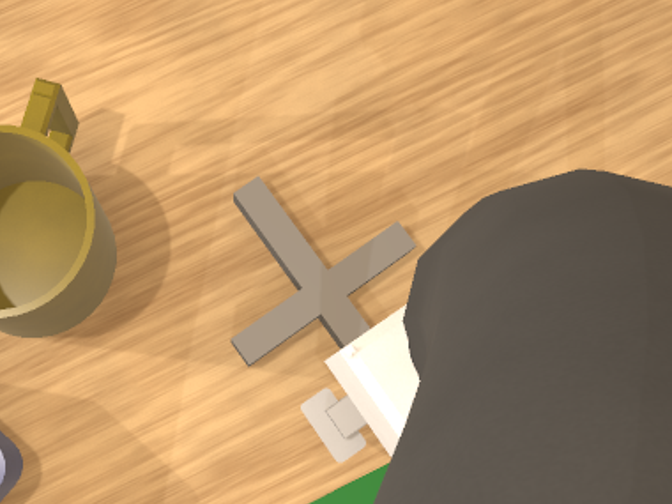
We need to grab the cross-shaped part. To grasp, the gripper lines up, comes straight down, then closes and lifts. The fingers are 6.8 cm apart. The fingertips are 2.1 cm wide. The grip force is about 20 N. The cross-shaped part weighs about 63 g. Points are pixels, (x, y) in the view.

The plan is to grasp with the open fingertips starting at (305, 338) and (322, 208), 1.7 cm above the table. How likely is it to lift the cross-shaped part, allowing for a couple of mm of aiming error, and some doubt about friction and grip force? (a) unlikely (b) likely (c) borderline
c
